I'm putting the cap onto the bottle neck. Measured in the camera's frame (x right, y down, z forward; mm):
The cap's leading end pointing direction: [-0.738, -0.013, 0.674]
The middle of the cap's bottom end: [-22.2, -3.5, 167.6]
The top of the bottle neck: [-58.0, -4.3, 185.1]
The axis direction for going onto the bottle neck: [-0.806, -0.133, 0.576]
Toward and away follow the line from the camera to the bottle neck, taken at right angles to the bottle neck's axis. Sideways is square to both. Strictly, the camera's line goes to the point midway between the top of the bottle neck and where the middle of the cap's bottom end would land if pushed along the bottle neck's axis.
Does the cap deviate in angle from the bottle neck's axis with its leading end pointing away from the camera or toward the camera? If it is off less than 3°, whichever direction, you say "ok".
away
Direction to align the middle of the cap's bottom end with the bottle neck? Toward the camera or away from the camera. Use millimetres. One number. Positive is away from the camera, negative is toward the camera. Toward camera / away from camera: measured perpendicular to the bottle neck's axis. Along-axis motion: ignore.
-6
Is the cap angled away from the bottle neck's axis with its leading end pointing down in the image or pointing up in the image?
down
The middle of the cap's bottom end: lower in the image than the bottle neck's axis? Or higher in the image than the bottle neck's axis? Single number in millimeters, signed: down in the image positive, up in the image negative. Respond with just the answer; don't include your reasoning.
-5
